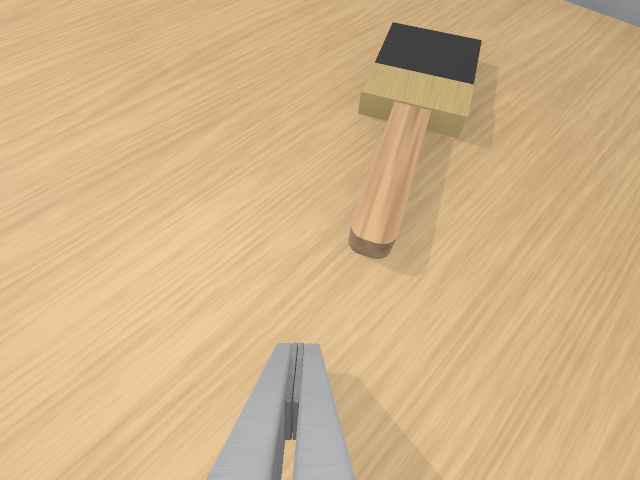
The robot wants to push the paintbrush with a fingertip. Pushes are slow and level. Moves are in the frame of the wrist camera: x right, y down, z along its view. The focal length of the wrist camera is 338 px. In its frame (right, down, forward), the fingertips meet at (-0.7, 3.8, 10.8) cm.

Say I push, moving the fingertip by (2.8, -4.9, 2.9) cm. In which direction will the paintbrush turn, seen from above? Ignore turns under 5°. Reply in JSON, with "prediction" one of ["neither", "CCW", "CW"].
{"prediction": "neither"}

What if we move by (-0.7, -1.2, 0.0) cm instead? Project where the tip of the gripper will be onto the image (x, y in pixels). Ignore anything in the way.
(277, 322)
